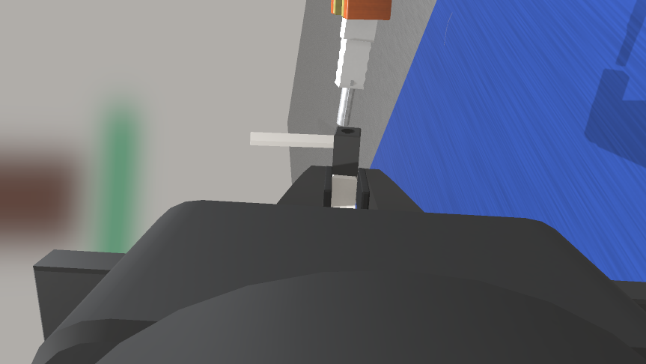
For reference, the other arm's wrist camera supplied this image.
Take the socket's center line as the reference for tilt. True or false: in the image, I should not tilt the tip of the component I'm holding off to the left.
True
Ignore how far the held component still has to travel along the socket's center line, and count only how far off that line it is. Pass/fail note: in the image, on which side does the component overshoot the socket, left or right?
Left
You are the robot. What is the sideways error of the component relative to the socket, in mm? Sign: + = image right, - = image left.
-1.7 mm
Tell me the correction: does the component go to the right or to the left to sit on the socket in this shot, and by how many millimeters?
To the right, 1.7 millimeters
